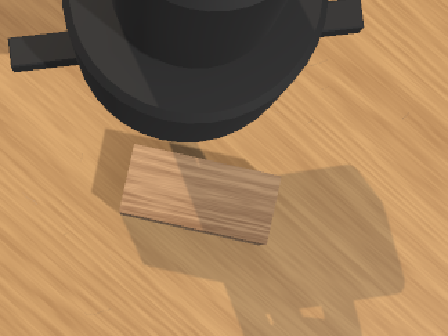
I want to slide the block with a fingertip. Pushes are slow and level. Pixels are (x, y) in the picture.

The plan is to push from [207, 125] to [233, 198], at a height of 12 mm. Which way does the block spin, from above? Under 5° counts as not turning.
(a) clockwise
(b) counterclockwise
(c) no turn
a

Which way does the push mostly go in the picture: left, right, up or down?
down
